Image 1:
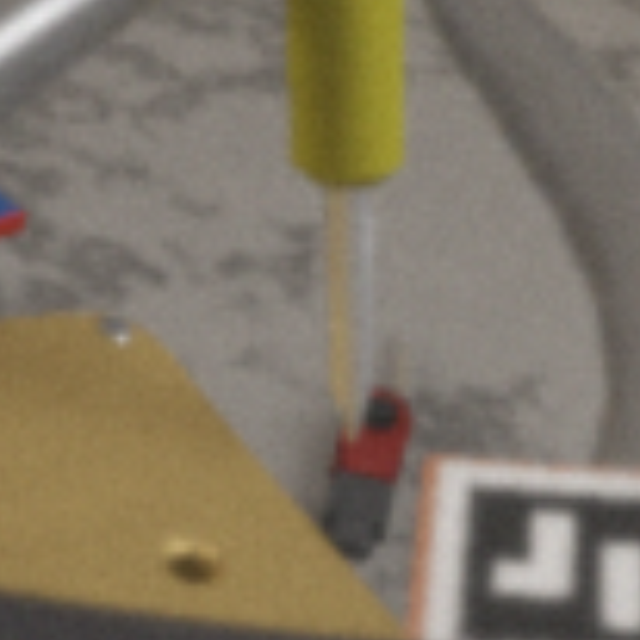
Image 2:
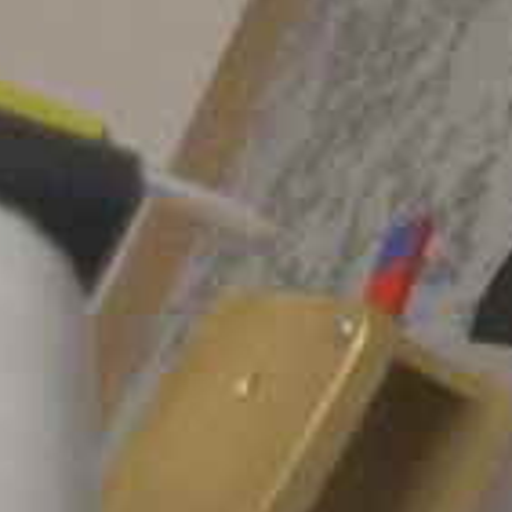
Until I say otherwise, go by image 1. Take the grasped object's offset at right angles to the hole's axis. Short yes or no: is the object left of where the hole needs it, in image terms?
No

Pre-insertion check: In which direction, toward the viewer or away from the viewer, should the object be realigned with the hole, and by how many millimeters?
Toward the viewer, 22.7 mm

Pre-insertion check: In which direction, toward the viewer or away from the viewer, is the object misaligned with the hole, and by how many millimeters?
Away from the viewer, 22.7 mm

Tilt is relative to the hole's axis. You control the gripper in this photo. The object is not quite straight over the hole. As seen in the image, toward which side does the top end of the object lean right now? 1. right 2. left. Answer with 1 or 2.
2

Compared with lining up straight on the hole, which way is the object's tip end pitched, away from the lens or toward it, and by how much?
Toward the lens, 4°

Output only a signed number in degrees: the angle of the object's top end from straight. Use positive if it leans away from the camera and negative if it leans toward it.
4

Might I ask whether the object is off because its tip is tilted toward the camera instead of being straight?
Yes
